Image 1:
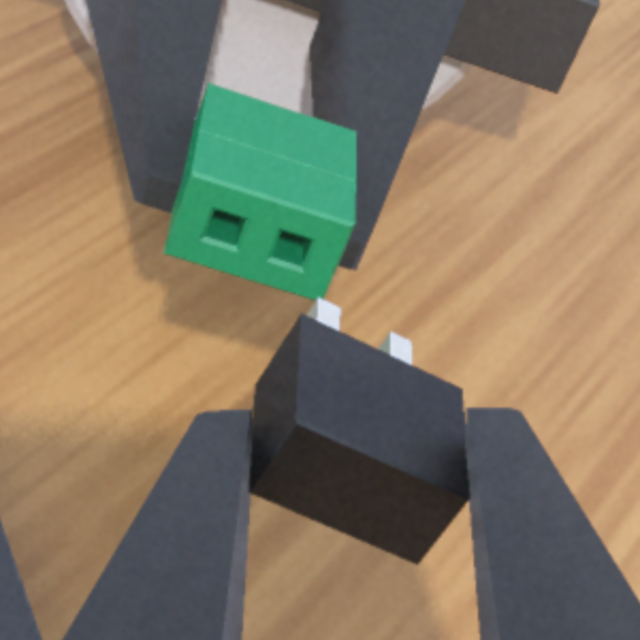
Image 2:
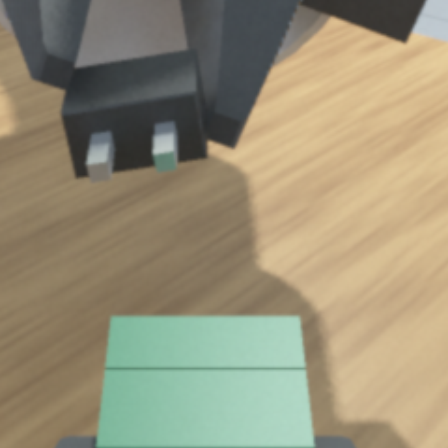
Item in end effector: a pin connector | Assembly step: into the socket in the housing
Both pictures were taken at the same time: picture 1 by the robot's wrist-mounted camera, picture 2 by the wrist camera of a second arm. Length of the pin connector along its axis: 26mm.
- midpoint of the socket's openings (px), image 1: (258, 240)
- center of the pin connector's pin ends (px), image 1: (358, 328)
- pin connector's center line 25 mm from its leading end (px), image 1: (358, 491)
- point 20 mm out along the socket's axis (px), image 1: (248, 337)
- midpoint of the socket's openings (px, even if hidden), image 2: (205, 361)
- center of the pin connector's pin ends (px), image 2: (131, 167)
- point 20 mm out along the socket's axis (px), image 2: (205, 271)
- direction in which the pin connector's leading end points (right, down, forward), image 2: [0.01, 0.53, -0.85]
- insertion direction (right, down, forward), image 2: [0.00, 0.54, -0.84]
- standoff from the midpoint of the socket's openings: 27.9 mm
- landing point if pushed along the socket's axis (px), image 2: (119, 279)
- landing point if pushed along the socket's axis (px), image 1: (359, 192)
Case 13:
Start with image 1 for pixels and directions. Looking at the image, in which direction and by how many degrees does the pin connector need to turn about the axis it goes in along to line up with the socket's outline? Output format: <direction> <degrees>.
counterclockwise 9
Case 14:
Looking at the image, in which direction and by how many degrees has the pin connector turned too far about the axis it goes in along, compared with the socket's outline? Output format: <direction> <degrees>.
clockwise 9
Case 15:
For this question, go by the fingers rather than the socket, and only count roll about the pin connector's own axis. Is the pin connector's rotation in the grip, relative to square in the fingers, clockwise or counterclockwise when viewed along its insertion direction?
Clockwise
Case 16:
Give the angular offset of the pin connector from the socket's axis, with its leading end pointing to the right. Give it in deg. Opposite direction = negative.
0
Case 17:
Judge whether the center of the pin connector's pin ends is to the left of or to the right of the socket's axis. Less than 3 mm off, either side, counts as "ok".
right
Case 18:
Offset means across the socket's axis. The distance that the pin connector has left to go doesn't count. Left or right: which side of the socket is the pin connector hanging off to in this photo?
right
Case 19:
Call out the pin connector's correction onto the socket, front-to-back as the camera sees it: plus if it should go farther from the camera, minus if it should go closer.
+7.0 mm
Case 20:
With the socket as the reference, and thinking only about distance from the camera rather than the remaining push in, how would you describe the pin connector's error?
Closer to the camera than the target
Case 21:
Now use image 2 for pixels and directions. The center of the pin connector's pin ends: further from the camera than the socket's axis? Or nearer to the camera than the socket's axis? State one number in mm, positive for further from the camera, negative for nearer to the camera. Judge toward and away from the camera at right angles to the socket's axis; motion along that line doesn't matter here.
-9.3
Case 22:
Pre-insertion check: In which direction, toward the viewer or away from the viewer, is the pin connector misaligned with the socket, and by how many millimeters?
Toward the viewer, 9.3 mm
